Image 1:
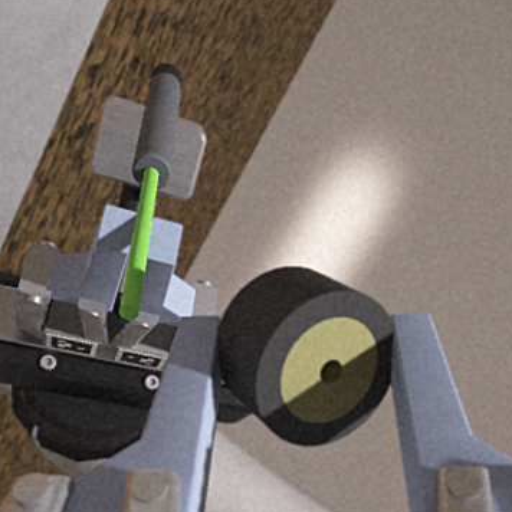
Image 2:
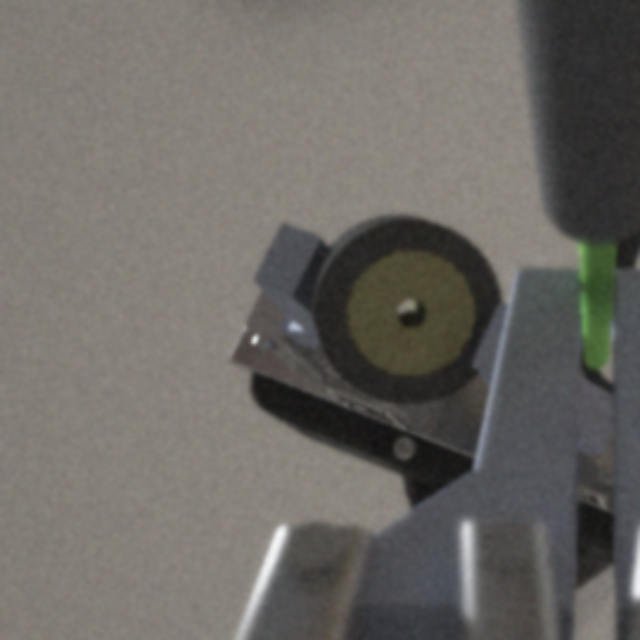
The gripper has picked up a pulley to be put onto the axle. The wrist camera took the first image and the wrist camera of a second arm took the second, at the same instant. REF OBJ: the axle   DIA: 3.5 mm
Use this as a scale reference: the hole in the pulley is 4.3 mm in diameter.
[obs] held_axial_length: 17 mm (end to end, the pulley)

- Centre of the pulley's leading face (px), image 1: [282, 337]
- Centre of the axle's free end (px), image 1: [128, 315]
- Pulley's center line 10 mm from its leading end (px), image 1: [309, 356]
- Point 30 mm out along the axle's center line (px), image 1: [109, 435]
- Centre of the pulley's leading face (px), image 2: [412, 314]
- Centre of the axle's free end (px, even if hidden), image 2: [597, 357]
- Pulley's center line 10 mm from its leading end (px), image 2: [403, 305]
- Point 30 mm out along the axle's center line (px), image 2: [596, 400]
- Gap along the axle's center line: 7 mm
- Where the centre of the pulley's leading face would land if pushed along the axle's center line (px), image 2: [404, 300]
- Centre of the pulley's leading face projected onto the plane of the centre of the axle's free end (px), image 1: [279, 315]
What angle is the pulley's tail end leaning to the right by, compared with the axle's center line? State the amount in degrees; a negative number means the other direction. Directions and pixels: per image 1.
23
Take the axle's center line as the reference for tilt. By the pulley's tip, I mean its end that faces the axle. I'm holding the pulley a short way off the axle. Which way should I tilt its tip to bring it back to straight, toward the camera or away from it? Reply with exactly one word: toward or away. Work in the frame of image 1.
toward
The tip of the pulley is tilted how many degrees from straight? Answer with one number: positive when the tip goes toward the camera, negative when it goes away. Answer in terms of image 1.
-19°
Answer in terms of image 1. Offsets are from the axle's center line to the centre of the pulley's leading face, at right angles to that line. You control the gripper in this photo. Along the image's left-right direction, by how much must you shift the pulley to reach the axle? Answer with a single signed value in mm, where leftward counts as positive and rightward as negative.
+28 mm
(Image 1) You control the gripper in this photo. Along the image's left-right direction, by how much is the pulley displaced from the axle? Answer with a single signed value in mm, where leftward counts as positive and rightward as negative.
-28 mm
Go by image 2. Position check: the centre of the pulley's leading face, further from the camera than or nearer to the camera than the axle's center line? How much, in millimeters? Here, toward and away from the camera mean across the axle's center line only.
16 mm further
